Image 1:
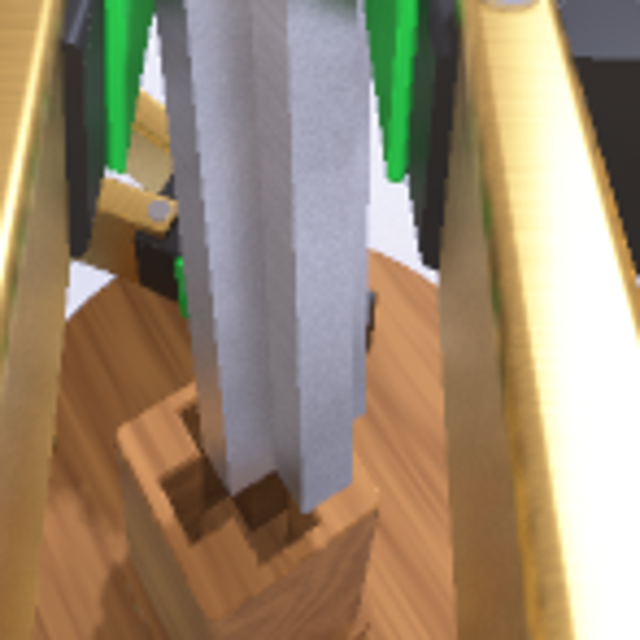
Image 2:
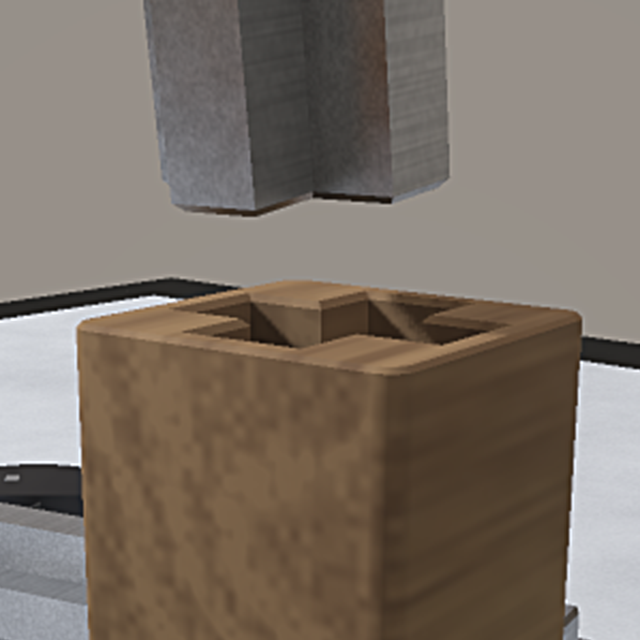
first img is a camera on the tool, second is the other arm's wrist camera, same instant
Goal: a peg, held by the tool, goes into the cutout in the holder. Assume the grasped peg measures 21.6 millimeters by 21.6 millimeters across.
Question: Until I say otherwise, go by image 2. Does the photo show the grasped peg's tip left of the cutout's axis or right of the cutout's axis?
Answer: Left

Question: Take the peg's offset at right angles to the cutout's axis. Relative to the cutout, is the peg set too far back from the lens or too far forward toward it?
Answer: Too far back from the lens, 4.6 mm.

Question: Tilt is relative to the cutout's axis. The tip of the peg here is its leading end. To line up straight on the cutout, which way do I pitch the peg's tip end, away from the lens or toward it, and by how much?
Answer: Toward the lens, 5°

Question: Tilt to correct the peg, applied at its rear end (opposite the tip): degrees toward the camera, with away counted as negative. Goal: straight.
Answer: -5°

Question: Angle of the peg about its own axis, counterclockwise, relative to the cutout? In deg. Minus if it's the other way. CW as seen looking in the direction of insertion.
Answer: -1

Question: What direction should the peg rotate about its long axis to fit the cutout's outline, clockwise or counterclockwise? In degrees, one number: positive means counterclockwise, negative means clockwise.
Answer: 1

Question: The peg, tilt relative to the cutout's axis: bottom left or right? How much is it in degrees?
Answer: Right, 4 deg

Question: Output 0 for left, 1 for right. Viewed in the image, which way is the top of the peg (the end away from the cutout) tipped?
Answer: 0
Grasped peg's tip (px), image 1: (284, 433)
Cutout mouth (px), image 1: (246, 465)
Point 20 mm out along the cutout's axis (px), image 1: (248, 400)
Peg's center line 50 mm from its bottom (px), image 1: (274, 194)
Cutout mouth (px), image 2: (336, 316)
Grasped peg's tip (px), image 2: (303, 187)
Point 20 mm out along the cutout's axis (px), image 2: (340, 36)
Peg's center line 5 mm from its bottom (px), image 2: (298, 120)
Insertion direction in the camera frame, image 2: [-0.02, 0.95, 0.31]
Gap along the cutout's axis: 9.0 mm
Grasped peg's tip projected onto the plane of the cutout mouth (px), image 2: (302, 306)
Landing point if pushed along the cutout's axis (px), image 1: (282, 461)
